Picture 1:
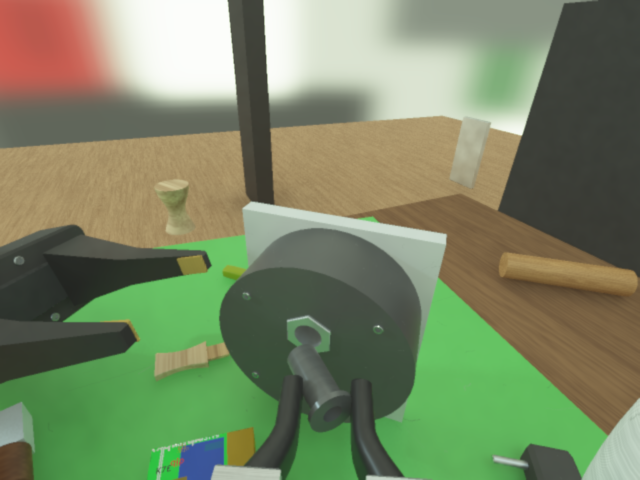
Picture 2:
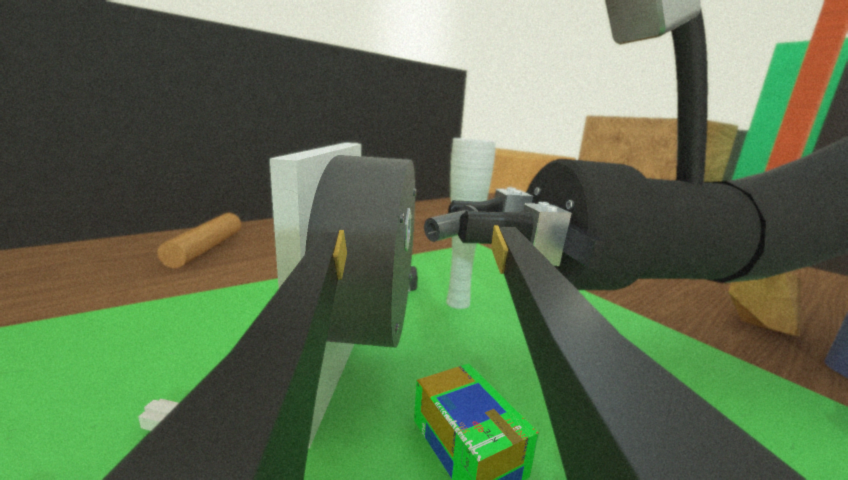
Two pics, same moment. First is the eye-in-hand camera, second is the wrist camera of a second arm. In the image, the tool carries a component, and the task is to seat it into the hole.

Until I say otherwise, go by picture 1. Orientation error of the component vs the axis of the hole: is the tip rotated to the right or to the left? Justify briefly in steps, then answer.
Tip at (301, 356)
20 mm back along its center line: (322, 395)
If it were straight, that would be at (281, 398)
The difference has a component of 36.4 px to the right
At about 2.86 px/mm, that's 36.4 / 2.86 = 12.7 mm
Its rear end leans asin(12.7 / 20) = 39° that way, so its tip points to the left
So: Left
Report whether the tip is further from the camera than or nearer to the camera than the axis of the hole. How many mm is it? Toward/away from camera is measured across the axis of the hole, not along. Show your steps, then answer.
Picture 1: tip at (301, 356), hole at (307, 336)
Picture 2: tip at (431, 229), hole at (408, 230)
Let g be the gap along the axis, d the offset away from picture 1's camera, and s the offset to the right in picture 1
s ≈ 1.3 mm
In picture 1 it looks 7.9 mm out along the axis: 0.76 g + 0.65 d = 7.9
In picture 2 it looks -1.1 mm across the axis (down is positive): 1.0 d + 0.02 s = -1.1
Solving: g = 11.4 mm, d = -1.1 mm
So: Nearer, 1.1 mm
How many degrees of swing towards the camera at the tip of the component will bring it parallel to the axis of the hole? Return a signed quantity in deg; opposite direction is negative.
20
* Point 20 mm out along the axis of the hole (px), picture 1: (289, 373)
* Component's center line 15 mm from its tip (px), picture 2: (453, 224)
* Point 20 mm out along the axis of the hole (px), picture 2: (448, 233)
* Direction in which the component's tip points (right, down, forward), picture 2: [-0.77, 0.20, -0.60]
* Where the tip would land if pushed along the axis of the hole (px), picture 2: (409, 228)
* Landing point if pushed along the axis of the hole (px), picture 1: (311, 336)
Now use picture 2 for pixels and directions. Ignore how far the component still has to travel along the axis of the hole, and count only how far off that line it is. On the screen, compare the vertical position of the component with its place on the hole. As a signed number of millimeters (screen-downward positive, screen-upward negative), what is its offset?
-1.1 mm
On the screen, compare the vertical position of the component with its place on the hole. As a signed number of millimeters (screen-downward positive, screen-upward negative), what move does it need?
+1.1 mm
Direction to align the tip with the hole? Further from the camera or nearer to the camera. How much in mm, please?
Nearer, 1.4 mm
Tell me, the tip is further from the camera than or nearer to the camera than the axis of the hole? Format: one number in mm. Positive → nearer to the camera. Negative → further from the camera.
-1.4
